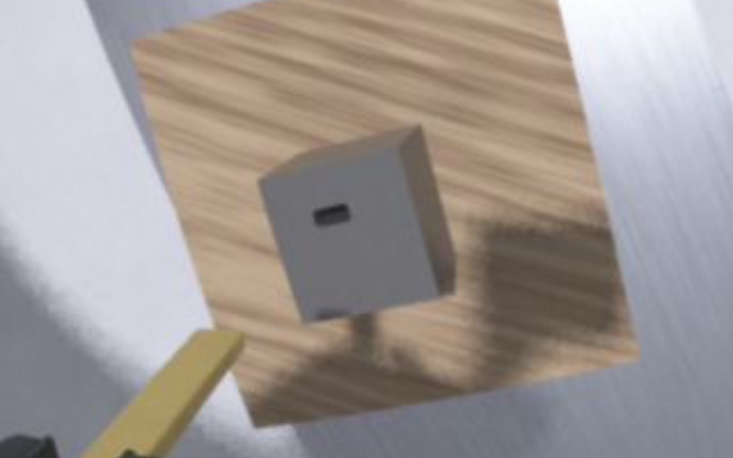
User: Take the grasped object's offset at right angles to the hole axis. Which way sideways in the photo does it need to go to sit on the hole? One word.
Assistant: left
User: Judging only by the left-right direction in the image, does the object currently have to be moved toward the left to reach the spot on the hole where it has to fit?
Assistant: Yes
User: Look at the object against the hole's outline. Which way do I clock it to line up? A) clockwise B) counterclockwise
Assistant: B
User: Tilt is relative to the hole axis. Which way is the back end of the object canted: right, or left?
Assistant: It's canted right.
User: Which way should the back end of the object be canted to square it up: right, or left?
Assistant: It should be canted left.
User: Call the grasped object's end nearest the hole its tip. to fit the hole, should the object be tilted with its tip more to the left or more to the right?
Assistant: right
